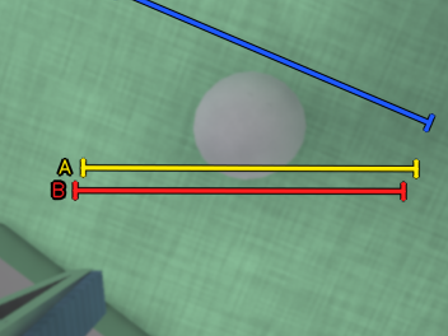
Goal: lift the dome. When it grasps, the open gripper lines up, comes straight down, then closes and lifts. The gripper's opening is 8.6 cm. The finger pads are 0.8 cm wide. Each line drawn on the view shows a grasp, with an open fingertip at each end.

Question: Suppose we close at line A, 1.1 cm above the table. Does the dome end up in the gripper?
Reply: No
